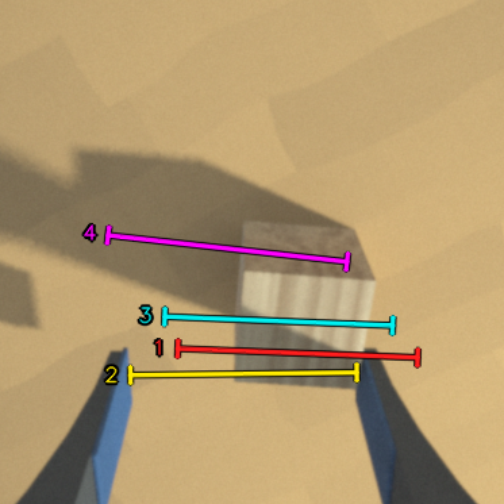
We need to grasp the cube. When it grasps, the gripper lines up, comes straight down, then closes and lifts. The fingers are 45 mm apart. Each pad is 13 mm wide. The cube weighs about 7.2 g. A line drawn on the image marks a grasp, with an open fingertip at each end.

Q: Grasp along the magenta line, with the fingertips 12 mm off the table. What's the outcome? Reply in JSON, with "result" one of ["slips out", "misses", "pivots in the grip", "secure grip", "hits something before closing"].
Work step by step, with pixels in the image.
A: Open fingertips: (108, 235) and (347, 261)
Way in: a finger hits the cube at (350, 320).
Answer: {"result": "hits something before closing"}
